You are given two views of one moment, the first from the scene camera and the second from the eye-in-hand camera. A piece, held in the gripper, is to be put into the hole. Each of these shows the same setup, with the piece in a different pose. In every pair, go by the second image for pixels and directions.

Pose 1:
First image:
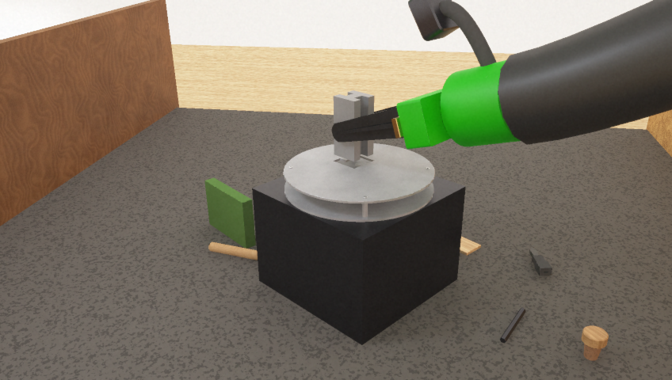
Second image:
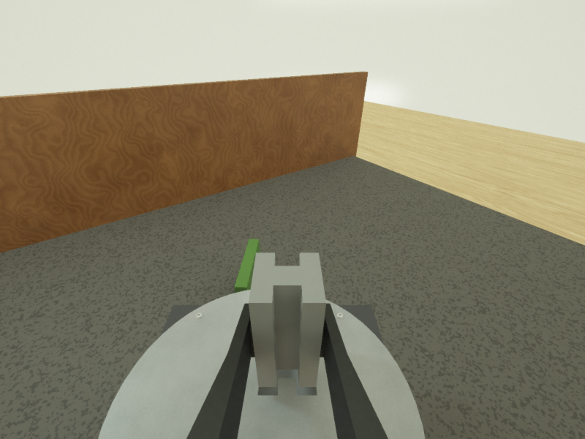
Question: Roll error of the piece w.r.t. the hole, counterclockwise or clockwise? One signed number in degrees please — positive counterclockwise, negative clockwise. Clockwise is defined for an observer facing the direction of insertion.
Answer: 0
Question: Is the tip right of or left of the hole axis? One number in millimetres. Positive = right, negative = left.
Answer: 0.0
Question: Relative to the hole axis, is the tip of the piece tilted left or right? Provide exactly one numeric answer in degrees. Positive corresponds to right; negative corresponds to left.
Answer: 0
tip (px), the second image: [287, 358]
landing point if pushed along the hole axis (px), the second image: [287, 365]

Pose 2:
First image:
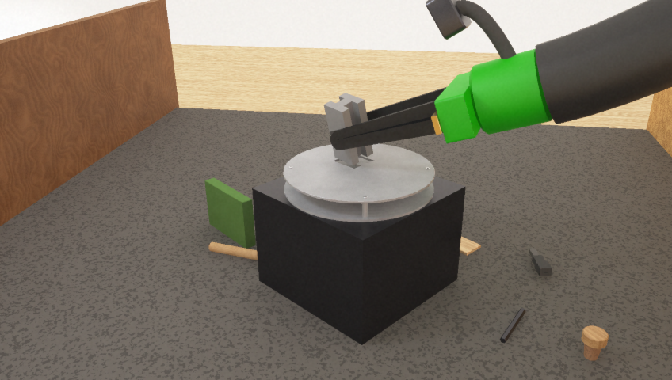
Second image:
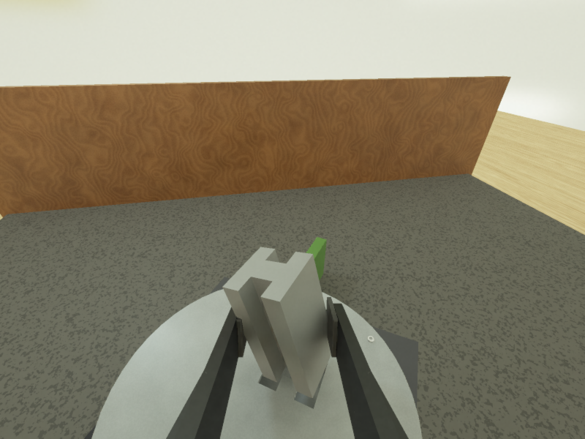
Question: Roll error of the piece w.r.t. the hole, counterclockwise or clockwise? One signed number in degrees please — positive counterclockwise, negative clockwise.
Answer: -6
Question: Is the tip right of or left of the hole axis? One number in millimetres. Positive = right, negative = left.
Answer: 2.1
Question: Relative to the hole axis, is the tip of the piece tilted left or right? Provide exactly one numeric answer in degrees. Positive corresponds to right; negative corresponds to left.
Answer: 14
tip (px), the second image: [299, 361]
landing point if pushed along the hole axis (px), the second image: [299, 366]

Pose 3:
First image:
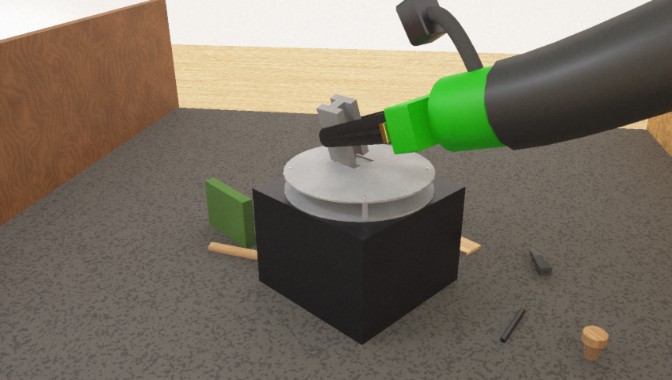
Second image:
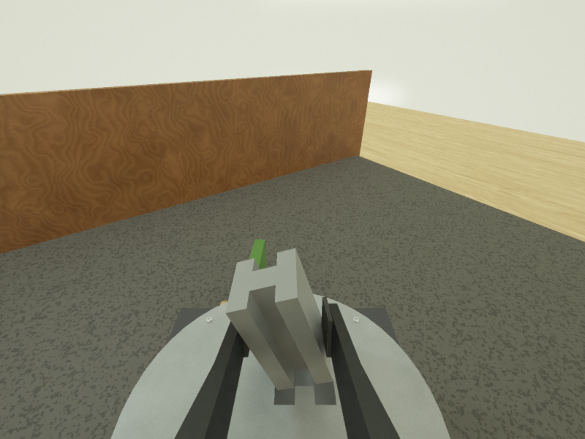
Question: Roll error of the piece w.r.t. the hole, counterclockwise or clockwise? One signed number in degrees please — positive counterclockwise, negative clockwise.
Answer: 0
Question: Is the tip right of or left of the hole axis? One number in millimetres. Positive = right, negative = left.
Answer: -0.6
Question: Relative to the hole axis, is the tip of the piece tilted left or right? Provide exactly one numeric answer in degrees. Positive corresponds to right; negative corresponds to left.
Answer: 17
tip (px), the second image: [303, 357]
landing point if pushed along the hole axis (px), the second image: [303, 362]

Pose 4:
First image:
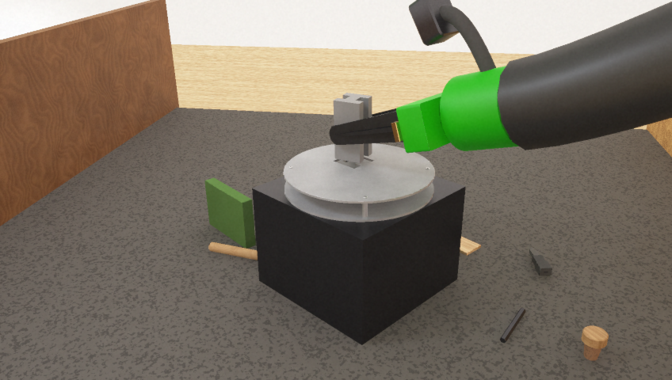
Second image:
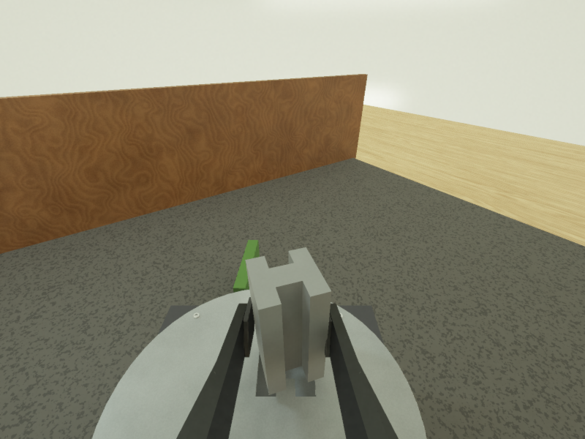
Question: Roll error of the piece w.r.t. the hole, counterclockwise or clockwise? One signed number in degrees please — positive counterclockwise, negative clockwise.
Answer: 17
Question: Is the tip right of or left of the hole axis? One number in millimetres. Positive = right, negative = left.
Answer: 1.7
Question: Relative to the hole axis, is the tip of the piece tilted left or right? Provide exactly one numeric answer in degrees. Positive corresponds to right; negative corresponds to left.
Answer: 1
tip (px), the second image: [288, 359]
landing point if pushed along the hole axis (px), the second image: [288, 363]
